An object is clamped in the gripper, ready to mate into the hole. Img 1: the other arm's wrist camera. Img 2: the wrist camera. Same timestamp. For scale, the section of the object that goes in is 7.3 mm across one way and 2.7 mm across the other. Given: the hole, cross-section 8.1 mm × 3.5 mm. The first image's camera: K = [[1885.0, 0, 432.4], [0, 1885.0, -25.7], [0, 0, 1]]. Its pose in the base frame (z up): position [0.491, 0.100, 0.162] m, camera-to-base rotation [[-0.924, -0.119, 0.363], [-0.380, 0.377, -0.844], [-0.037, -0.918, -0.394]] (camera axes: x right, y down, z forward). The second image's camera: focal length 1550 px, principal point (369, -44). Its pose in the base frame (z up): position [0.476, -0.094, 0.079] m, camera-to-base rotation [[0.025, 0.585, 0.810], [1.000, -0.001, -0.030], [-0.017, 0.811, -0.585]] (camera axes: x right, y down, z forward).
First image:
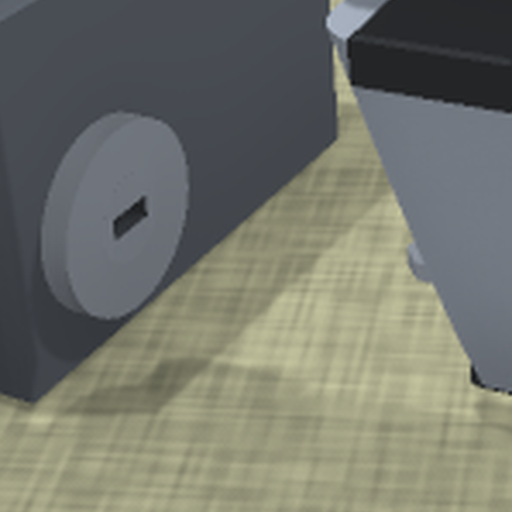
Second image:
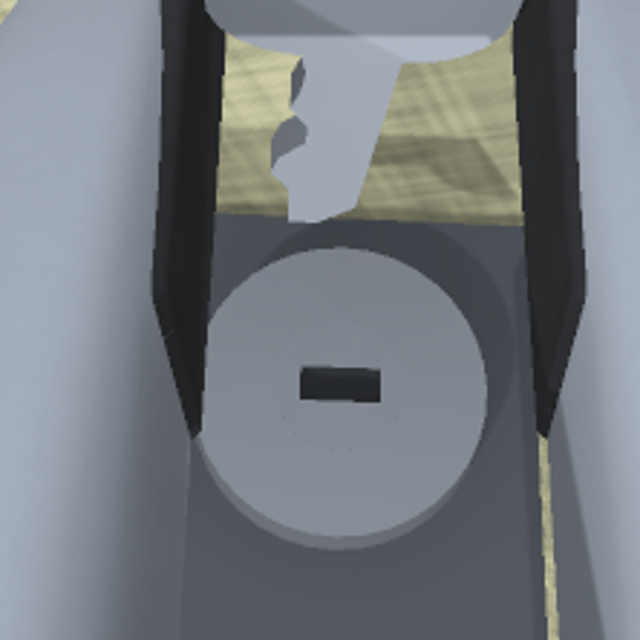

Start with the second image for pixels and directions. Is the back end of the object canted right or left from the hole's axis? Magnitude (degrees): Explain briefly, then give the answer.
Tip at (302, 205)
20 mm back along its center line: (337, 71)
If it were straight, that would be at (310, 67)
The difference has a component of 26.9 px right
At about 15.11 px/mm, that's 26.9 / 15.11 = 1.8 mm
Its back end leans asin(1.8 / 20) = 5° that way, so its tip points left
Answer: Right, 5 degrees
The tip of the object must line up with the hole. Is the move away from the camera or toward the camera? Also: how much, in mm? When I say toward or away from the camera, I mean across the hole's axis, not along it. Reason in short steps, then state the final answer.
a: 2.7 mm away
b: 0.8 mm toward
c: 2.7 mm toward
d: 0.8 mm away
The second image: tip at (302, 205), hole at (340, 384)
The first image: tip at (411, 252), hole at (130, 218)
Let g be the gap along the axis, d the offset away from the second image's camera, and s the offset to the right in the second image
s ≈ -4.8 mm
In the second image it looks 12.6 mm out along the axis: 0.35 g + 0.94 d + 0.04 s = 12.6
In the first image it looks 38.2 mm out along the axis: 0.84 g + 0.3 d - 0.46 s = 38.2
Solving: g = 43.8 mm, d = -2.7 mm
Answer: a
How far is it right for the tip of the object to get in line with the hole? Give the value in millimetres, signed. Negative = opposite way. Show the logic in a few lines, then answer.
Tip at (302, 205), hole at (340, 384)
Gap along the axis ≈ 44.1 mm
Pushed straight in, it lands at (290, 407)
Its miss has a component of 47.5 px left
Scale that way ≈ 9.98 px/mm
Offset = 47.5 / 9.98 = 4.8 mm
Answer: +4.8
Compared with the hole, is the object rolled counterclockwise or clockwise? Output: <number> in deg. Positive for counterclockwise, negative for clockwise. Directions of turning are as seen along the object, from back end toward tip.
+1
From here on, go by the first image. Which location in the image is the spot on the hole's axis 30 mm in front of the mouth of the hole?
(306, 263)
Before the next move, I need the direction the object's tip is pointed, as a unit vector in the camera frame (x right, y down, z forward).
[-0.84, -0.18, 0.51]
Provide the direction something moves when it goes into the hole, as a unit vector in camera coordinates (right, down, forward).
[-0.89, -0.15, 0.44]
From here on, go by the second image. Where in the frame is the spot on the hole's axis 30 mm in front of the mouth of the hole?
(356, 256)
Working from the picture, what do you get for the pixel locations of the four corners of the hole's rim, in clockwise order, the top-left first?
(300, 365), (380, 368), (380, 403), (299, 399)
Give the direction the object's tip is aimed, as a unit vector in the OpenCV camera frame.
[-0.15, 0.57, 0.81]
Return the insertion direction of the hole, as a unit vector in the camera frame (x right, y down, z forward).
[-0.06, 0.58, 0.81]
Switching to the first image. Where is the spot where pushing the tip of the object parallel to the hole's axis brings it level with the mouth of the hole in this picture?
(148, 187)
